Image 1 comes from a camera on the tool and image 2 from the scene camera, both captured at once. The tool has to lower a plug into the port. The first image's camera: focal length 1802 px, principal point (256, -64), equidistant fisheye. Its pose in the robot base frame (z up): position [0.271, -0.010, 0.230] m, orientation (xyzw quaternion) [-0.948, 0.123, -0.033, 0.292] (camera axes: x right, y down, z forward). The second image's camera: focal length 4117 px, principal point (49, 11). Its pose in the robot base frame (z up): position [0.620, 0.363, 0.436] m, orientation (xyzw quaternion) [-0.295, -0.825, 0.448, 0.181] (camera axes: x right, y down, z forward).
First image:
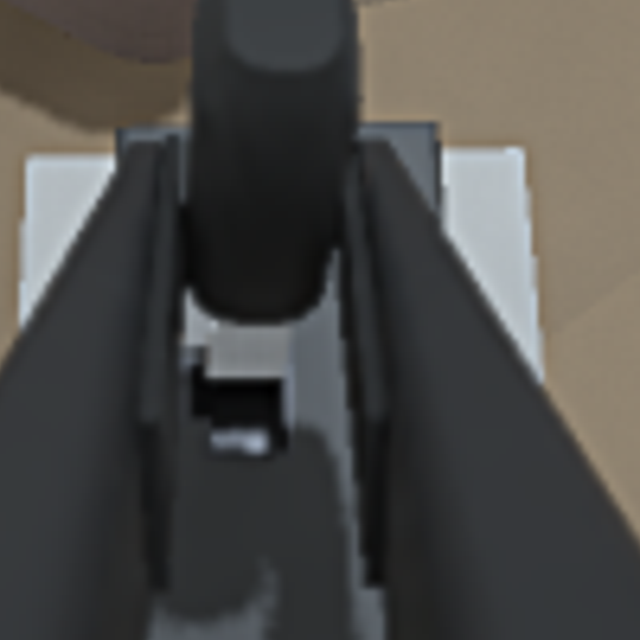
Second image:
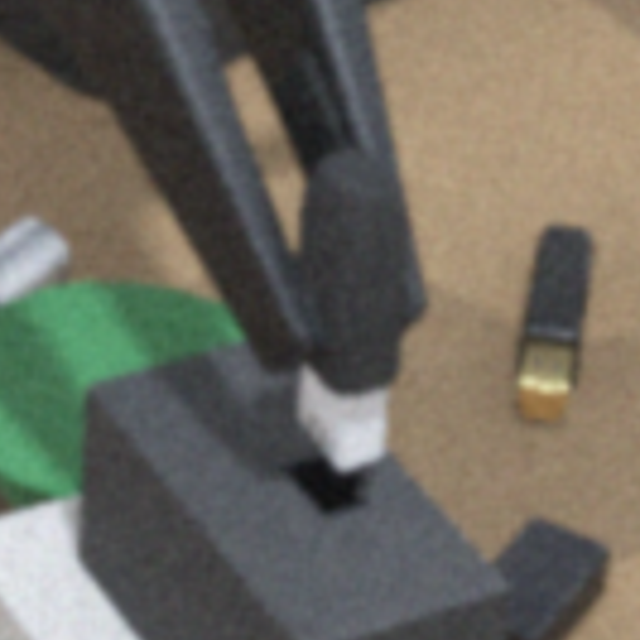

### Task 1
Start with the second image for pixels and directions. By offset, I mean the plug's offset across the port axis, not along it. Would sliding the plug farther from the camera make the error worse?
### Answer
No

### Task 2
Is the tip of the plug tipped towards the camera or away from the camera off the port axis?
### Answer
away
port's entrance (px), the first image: (248, 392)
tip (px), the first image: (244, 321)
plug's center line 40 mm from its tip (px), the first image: (275, 74)
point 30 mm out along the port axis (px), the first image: (243, 265)
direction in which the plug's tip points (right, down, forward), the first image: [-0.06, 0.62, 0.78]
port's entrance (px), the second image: (324, 485)
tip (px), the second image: (340, 438)
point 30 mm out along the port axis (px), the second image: (339, 315)
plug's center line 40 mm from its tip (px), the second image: (354, 222)
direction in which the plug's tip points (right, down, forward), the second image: [0.00, 0.79, 0.61]
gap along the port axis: 10.6 mm
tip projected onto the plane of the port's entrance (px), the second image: (335, 497)
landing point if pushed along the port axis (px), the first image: (246, 362)

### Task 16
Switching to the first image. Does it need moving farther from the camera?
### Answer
No.

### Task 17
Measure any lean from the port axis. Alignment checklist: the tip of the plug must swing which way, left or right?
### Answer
right

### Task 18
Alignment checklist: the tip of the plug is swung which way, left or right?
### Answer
left
